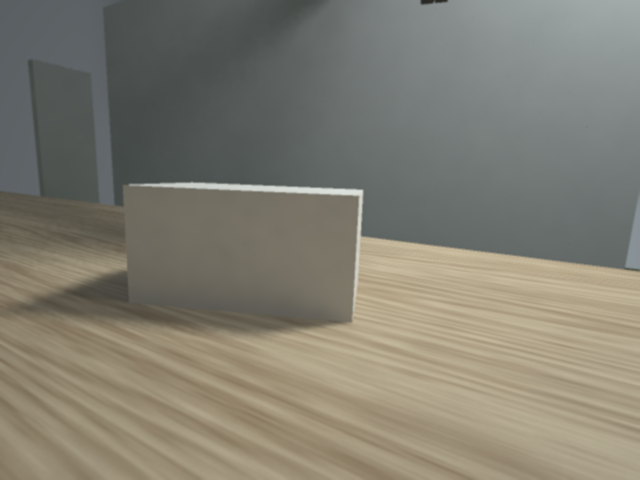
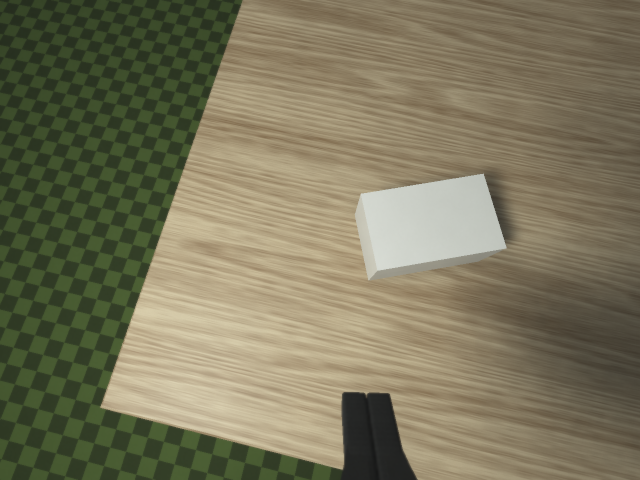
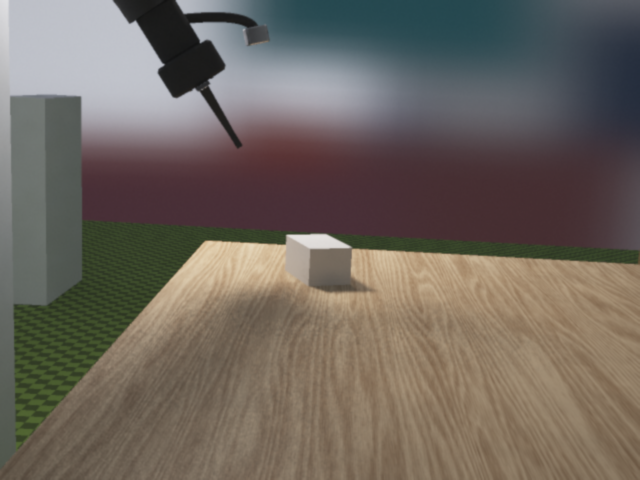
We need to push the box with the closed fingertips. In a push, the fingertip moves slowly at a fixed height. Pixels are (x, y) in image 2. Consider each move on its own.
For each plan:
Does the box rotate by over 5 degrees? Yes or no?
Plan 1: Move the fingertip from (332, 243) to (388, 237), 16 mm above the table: No
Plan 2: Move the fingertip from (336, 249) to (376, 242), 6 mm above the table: No
